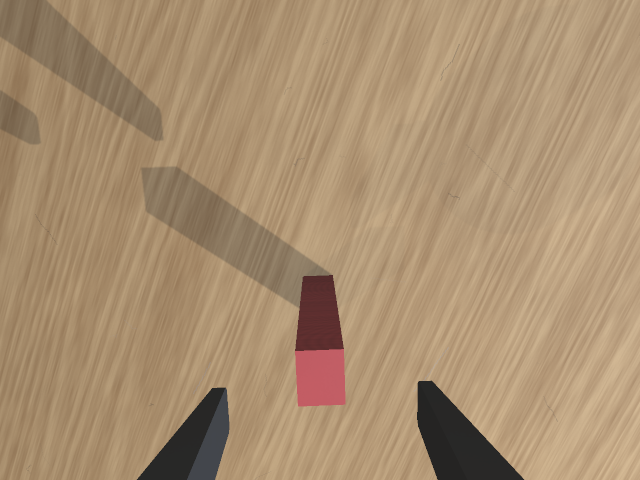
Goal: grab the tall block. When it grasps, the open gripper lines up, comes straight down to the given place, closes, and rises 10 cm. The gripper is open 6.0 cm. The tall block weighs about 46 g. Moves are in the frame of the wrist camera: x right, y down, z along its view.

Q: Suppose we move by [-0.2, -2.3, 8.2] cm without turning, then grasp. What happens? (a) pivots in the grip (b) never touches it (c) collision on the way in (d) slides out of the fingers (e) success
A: e
